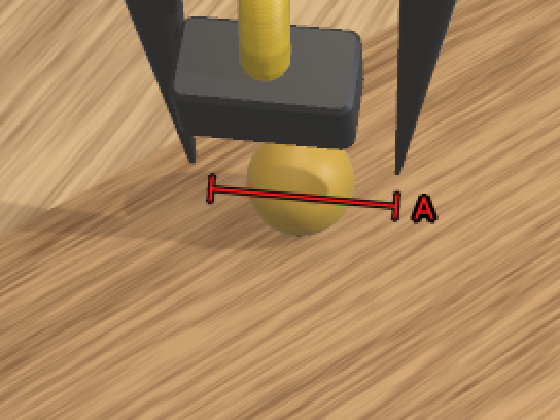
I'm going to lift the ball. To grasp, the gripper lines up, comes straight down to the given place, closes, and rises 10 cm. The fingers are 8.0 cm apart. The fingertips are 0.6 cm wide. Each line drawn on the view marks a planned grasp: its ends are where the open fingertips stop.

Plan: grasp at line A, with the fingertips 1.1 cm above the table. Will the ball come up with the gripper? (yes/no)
yes
